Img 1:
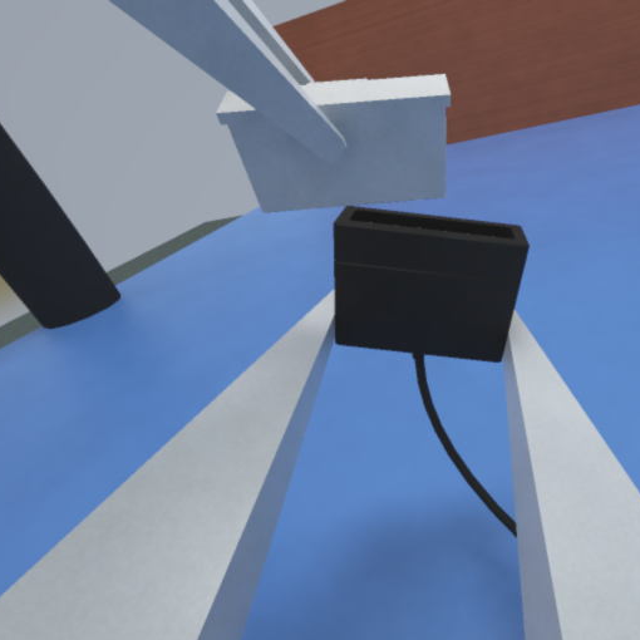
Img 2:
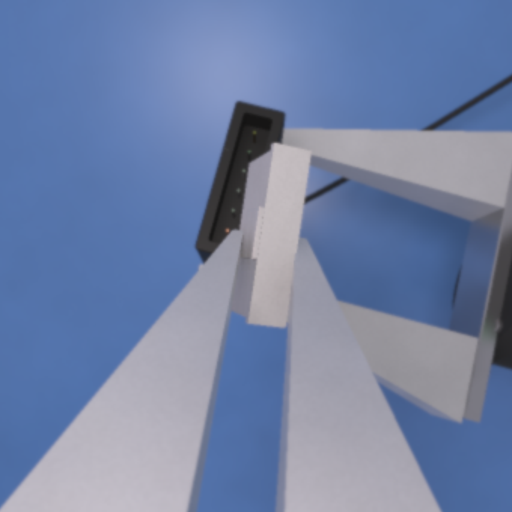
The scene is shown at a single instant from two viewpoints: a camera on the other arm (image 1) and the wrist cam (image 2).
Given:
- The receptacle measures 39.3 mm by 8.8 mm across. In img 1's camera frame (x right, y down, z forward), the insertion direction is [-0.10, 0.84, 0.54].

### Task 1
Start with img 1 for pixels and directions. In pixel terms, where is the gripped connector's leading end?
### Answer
(355, 194)
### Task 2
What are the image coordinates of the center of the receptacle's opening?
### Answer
(433, 223)
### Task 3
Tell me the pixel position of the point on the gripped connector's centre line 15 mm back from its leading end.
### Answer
(341, 124)
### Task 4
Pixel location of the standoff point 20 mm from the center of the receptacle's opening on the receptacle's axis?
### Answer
(443, 133)
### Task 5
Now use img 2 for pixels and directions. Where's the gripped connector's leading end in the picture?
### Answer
(254, 238)
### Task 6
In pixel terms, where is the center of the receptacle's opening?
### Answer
(241, 178)
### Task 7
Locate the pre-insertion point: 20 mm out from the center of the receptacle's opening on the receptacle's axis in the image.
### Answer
(239, 150)
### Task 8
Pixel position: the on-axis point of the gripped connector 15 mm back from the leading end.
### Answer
(272, 237)
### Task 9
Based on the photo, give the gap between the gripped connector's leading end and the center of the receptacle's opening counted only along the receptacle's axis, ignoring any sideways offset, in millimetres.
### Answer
7.0
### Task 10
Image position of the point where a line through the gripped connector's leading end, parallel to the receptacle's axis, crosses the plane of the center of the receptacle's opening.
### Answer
(254, 244)
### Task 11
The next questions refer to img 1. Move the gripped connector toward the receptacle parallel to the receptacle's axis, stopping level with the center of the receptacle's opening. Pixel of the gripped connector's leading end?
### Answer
(354, 226)
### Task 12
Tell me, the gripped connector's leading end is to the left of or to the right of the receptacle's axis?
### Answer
left
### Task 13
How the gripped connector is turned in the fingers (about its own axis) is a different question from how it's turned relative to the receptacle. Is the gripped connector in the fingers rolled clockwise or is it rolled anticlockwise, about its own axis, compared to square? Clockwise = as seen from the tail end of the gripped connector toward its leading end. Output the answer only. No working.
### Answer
clockwise
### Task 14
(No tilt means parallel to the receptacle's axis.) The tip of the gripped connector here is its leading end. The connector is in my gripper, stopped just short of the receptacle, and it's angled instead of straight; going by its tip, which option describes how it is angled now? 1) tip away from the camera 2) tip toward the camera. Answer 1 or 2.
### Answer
1
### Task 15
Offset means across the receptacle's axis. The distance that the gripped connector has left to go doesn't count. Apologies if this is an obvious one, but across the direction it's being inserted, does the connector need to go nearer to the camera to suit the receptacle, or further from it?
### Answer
further
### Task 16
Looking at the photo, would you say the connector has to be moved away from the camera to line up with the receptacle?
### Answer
Yes
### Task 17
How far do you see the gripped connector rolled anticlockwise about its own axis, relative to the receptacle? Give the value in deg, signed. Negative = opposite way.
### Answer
8
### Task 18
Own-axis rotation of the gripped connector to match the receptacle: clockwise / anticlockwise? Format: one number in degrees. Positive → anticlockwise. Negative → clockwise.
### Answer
-8
